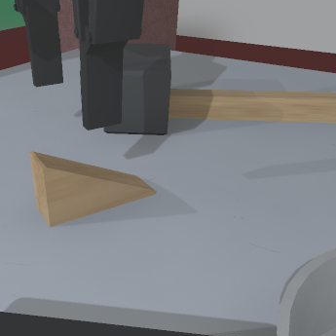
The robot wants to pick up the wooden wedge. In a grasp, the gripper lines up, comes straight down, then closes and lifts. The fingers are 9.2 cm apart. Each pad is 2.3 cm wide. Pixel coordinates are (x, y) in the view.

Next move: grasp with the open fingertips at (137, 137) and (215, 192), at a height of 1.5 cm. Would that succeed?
No.
